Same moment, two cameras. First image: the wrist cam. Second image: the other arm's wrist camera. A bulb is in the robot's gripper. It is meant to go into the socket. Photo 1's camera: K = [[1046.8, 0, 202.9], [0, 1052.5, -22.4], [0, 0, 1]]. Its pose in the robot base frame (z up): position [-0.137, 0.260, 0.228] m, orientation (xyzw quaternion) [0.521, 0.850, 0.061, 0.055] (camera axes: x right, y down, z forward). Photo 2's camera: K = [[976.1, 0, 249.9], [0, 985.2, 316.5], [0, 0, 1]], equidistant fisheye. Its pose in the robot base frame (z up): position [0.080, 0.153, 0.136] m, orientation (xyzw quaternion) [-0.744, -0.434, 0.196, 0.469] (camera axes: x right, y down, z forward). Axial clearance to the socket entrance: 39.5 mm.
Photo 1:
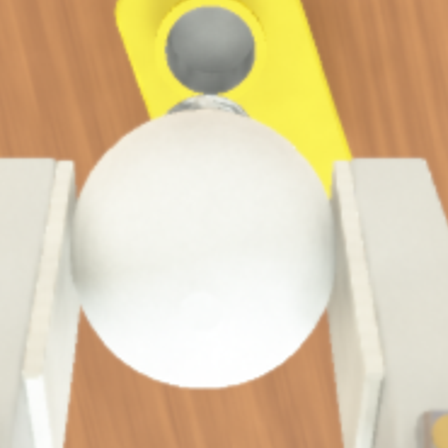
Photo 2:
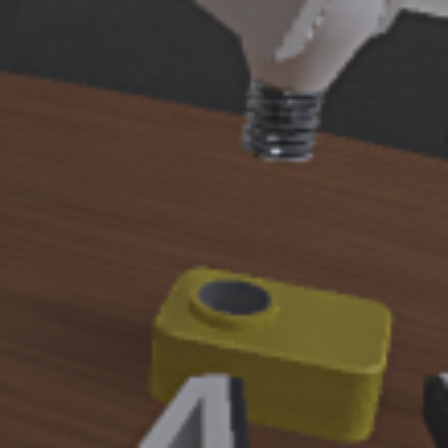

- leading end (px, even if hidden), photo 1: (206, 141)
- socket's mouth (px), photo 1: (210, 50)
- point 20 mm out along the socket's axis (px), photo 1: (207, 76)
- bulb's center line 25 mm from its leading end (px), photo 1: (204, 204)
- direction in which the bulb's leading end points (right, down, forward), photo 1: [0.01, -0.20, 0.98]
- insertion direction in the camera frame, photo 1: [0.03, -0.16, 0.99]
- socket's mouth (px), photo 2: (234, 296)
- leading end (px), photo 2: (276, 150)
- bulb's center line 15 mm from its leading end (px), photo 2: (287, 87)
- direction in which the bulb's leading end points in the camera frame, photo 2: [-0.16, 0.86, 0.49]
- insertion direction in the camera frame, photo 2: [-0.11, 0.87, 0.48]
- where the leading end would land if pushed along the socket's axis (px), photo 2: (256, 304)
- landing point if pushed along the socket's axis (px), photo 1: (211, 79)
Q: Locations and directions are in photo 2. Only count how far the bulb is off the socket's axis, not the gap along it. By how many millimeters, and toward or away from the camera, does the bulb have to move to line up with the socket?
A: 2.4 mm away from the camera.
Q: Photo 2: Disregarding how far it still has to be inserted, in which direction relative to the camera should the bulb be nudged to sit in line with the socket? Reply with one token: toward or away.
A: away
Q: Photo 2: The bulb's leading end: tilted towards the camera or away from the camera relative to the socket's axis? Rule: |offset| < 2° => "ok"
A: ok
